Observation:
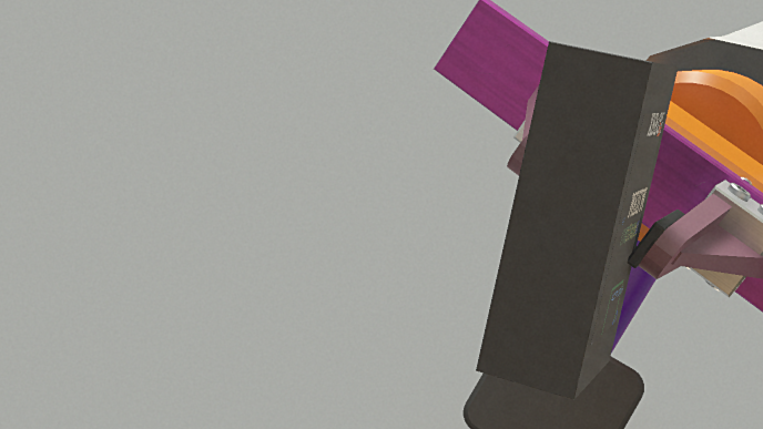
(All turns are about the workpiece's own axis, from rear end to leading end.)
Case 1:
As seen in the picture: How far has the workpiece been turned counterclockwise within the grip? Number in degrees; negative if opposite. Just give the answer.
23
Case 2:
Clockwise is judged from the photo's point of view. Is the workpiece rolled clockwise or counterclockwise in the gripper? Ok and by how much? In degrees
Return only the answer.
counterclockwise, 23°
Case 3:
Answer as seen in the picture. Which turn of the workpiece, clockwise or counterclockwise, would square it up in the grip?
clockwise
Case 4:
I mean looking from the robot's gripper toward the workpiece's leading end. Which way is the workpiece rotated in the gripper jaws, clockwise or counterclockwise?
clockwise
